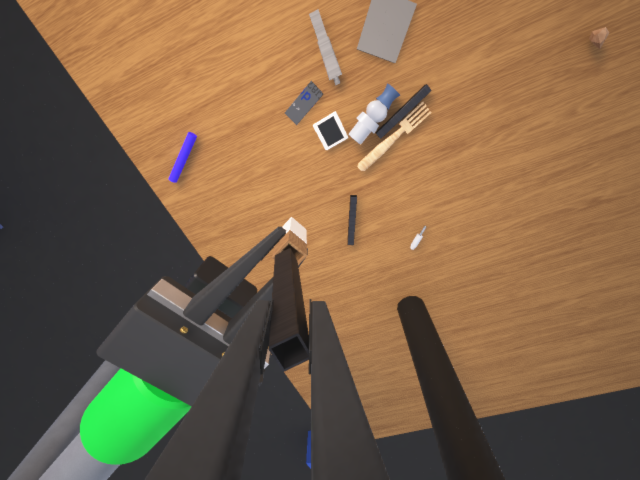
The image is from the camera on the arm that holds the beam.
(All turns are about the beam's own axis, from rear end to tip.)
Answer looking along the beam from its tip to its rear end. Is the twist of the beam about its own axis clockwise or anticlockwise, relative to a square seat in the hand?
Clockwise
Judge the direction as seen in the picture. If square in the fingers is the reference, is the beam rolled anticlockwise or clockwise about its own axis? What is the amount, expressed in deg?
27° anticlockwise
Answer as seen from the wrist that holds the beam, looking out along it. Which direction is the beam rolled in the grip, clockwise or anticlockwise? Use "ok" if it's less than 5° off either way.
Anticlockwise
